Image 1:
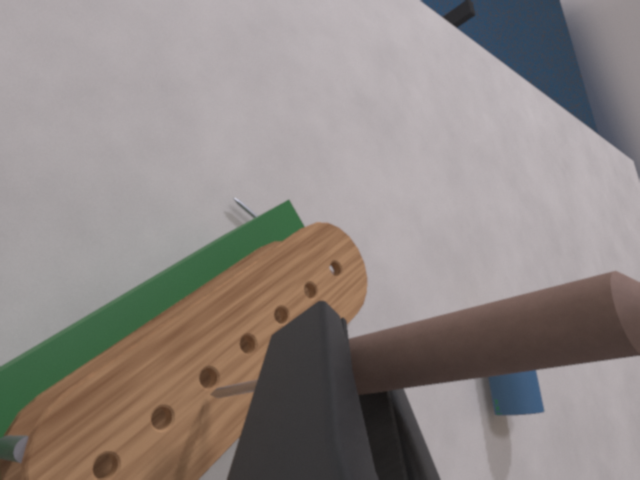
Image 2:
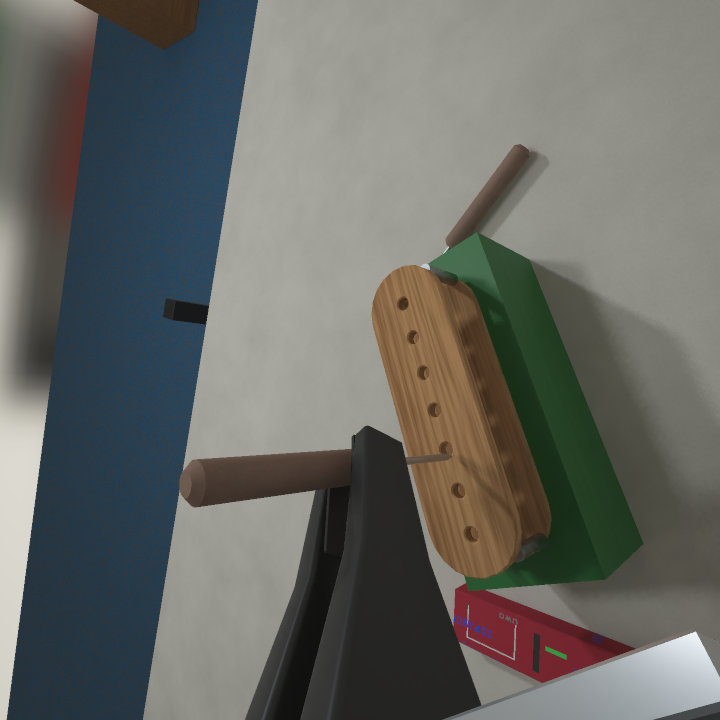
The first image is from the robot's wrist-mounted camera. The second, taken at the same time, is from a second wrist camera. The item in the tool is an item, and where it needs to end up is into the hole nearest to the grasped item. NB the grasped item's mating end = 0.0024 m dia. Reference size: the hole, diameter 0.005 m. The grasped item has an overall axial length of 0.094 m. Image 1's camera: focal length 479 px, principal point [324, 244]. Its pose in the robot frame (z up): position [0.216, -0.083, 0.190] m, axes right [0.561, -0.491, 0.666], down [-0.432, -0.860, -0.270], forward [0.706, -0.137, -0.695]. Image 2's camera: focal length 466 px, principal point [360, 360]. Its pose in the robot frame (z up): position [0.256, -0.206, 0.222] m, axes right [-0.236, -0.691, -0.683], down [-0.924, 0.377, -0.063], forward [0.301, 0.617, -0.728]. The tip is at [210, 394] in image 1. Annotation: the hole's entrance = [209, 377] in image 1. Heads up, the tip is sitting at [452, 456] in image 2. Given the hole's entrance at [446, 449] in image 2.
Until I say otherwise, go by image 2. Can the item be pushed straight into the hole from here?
No. Tilt the item's back end 2° nearer to the camera, pivoting on its tip. Shift the item 2.5 mm toward the top of the picture and 3.2 mm further from the camera. Then guide it straight in.
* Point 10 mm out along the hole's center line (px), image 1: [230, 374]
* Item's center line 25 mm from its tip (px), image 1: [272, 382]
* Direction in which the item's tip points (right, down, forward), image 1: [-0.67, 0.31, 0.67]
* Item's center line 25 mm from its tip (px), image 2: [405, 461]
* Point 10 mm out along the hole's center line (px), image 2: [429, 452]
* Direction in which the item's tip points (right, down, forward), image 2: [0.71, 0.08, 0.70]
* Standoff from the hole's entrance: 1.8 mm
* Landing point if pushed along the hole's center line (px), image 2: [455, 455]
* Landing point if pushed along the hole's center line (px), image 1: [206, 394]
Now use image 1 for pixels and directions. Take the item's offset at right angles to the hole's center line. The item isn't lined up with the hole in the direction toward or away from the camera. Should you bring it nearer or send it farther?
Farther
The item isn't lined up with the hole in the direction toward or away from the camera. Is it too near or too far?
Too near
